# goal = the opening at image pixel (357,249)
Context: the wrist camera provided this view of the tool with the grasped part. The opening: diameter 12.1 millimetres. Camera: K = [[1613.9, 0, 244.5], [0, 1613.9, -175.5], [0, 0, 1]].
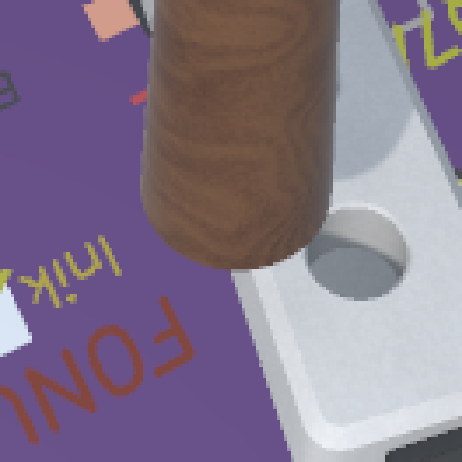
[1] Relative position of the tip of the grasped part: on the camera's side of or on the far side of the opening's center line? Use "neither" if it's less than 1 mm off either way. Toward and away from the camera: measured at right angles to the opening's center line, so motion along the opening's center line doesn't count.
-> Camera's side
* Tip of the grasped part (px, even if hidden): (233, 231)
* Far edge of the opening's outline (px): (359, 205)
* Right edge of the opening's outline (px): (408, 254)
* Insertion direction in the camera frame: [-0.02, 0.70, 0.72]
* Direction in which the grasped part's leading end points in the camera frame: [-0.04, 0.69, 0.72]
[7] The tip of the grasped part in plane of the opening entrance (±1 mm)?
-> No
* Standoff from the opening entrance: 7 mm
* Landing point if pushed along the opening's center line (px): (232, 261)
